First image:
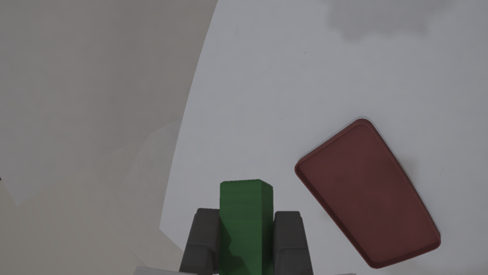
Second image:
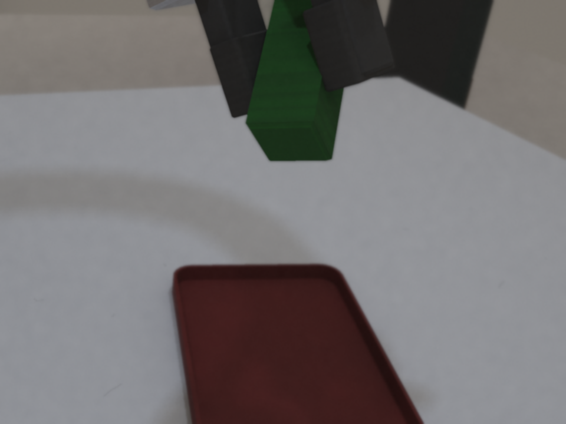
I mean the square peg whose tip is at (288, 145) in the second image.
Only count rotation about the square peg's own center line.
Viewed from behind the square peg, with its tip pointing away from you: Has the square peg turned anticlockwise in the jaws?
Yes

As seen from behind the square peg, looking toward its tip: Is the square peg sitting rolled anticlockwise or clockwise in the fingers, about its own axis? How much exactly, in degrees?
Anticlockwise, 20.4 degrees

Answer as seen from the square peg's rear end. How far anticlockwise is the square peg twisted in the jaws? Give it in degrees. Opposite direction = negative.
20.4

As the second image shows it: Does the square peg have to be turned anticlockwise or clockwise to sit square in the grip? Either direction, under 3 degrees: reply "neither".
Anticlockwise
